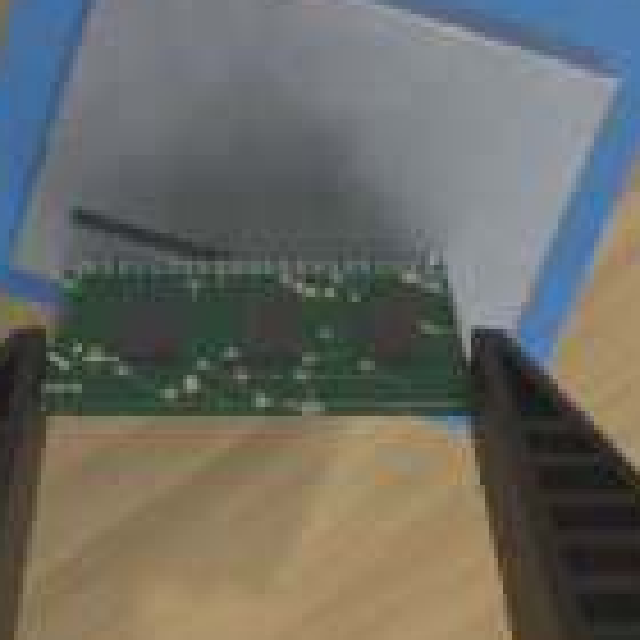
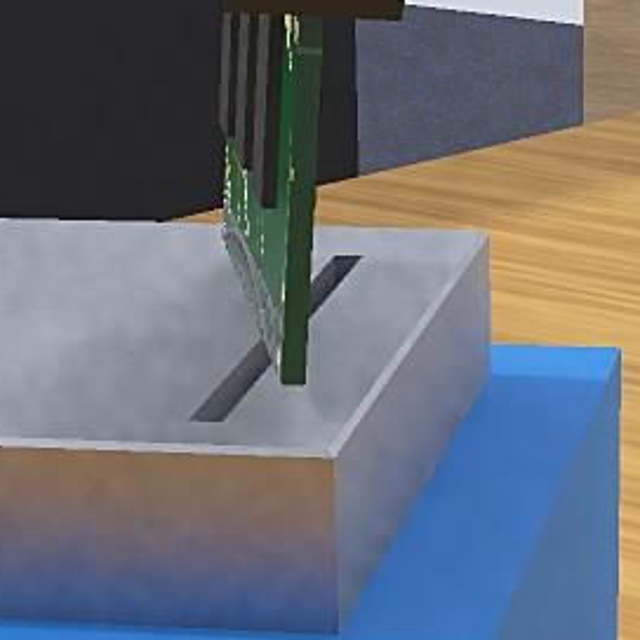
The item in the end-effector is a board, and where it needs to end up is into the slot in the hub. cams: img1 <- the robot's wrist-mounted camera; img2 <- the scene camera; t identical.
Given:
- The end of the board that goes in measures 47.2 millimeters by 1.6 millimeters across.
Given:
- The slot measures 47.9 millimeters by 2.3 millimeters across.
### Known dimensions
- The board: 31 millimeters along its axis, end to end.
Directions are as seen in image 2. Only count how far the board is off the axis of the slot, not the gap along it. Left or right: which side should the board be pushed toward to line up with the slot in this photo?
right
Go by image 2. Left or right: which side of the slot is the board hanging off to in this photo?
left
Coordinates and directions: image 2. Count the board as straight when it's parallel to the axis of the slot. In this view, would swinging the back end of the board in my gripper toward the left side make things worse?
No
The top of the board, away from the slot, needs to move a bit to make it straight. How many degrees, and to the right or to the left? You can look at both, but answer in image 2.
5° to the left
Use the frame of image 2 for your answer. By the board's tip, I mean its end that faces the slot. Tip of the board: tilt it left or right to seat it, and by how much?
Right by 5°
